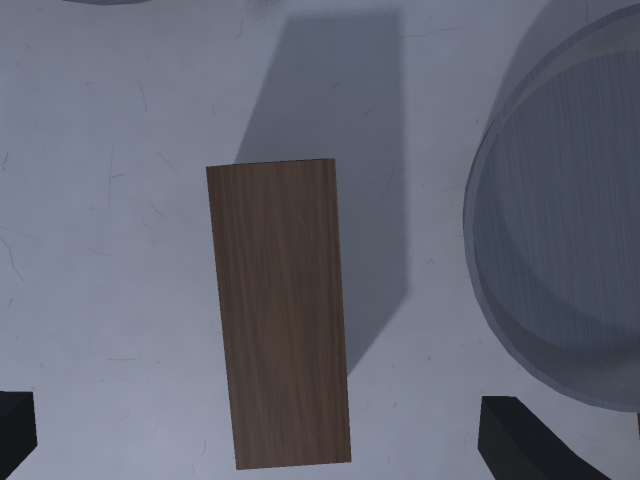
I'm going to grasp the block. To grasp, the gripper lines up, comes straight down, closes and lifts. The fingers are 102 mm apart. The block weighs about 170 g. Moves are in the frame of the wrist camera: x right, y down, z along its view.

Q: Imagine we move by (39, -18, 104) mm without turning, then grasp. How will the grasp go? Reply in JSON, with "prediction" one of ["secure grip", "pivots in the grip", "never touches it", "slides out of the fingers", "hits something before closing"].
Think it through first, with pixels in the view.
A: Open fingertips: (262, 290) and (488, 293)
Their height above the table: 13 mm
Way in: a finger hits the block at (226, 307).
Answer: {"prediction": "hits something before closing"}
